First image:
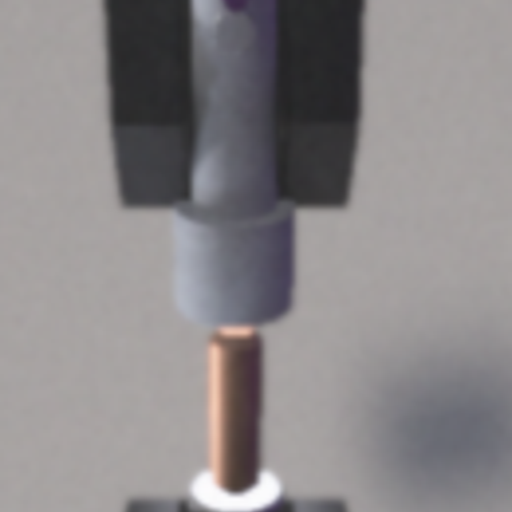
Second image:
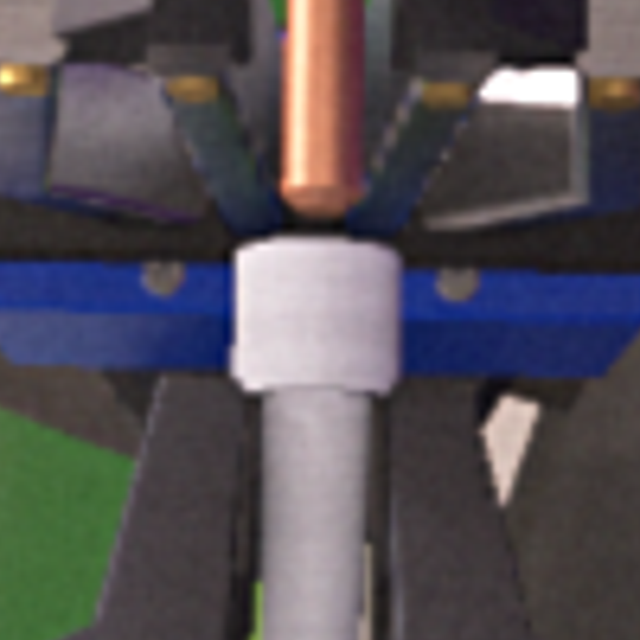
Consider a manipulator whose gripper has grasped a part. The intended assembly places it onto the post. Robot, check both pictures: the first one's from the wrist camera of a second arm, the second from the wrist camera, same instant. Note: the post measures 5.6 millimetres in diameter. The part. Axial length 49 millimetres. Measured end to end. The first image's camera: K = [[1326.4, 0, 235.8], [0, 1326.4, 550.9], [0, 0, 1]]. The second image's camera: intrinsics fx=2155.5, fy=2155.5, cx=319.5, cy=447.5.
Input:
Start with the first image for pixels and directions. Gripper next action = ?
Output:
Tilt the part's tail end 3° to the far side, pivoting on its leading end. Shift the part 1.1 mm to the far side. Then slide it straight on.
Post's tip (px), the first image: x=236, y=328
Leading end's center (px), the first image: x=235, y=305
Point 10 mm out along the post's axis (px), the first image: x=236, y=232
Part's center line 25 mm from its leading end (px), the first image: x=234, y=43
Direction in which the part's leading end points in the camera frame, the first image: [0.00, 0.82, 0.57]
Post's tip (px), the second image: x=322, y=209
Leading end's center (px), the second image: x=319, y=254
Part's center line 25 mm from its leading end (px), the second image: x=311, y=606
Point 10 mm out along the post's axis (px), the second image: x=319, y=348
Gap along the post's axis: 3.0 mm
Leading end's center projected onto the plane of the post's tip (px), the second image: x=320, y=212
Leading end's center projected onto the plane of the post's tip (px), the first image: x=235, y=333
